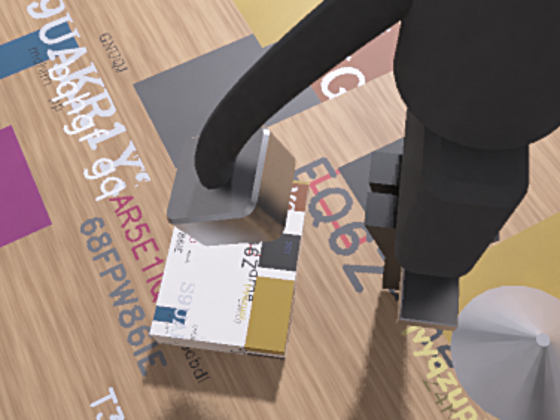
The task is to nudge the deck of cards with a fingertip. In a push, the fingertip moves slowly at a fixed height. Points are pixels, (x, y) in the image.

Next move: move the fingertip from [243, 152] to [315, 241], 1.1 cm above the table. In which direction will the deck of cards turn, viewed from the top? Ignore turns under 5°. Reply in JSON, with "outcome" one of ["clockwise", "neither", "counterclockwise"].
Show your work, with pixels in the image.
In the image, it goes mostly down.
The center of mass is at [235, 261].
The push's line passes right of the center of mass.
Pushing down, right of the center of mass, turns it clockwise.
Answer: {"outcome": "clockwise"}
